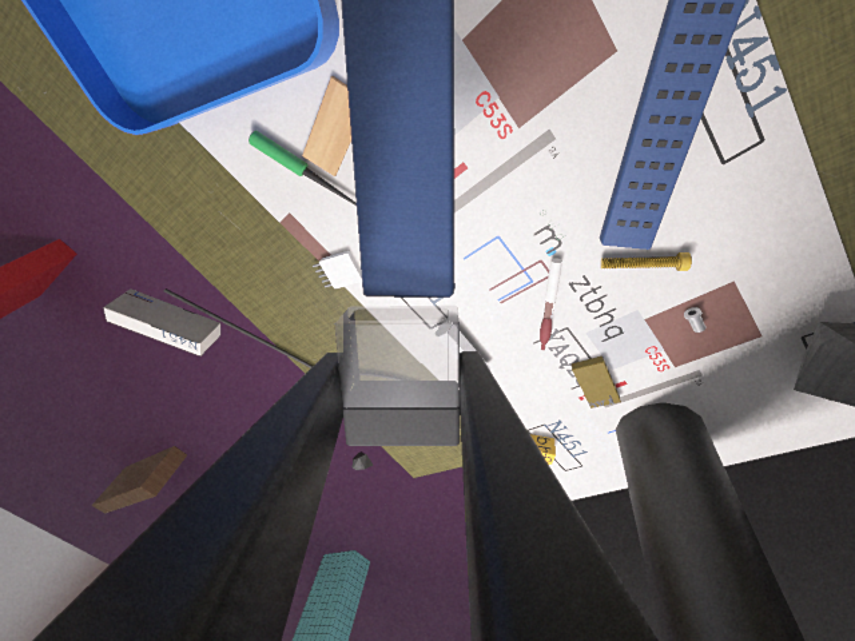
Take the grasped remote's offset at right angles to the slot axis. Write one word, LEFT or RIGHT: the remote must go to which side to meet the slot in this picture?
LEFT
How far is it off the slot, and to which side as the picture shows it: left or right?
3.9 mm to the right
